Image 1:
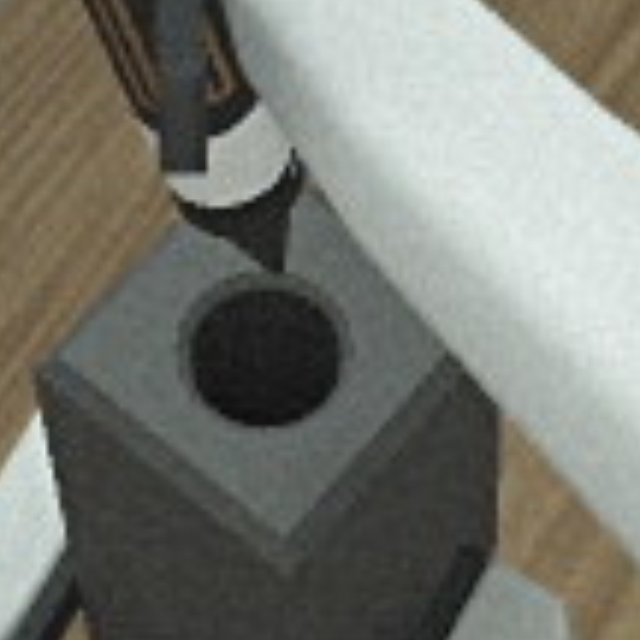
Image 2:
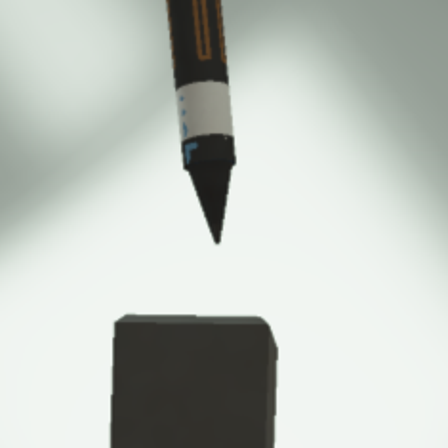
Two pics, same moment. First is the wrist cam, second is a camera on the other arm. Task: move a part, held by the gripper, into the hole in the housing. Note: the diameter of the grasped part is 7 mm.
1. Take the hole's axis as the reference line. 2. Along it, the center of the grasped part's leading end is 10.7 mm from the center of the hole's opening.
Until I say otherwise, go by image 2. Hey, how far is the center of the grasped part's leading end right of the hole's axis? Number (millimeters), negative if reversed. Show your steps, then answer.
Leading end at (217, 244), hole at (204, 325)
Gap along the axis ≈ 10.7 mm
Pushed straight in, it lands at (214, 326)
Its miss has a component of 10.3 px right
Scale that way ≈ 7.59 px/mm
Offset = 10.3 / 7.59 = 1.4 mm
So: +1.4
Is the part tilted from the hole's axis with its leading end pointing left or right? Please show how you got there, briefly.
Leading end at (217, 244)
20 mm back along its center line: (202, 87)
If it were straight, that would be at (222, 92)
The difference has a component of 20.7 px left
At about 7.66 px/mm, that's 20.7 / 7.66 = 2.7 mm
Its rear end leans asin(2.7 / 20) = 8° that way, so its leading end points right
So: Right
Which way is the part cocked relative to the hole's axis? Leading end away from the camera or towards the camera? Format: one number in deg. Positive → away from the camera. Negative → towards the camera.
+6
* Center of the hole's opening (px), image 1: (264, 350)
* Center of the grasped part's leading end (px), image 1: (277, 269)
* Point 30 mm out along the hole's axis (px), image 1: (240, 63)
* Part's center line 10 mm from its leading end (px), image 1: (238, 176)
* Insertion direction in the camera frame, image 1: [0.08, 0.67, 0.74]
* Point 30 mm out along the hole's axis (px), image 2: (212, 97)
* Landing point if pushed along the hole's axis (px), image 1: (284, 362)
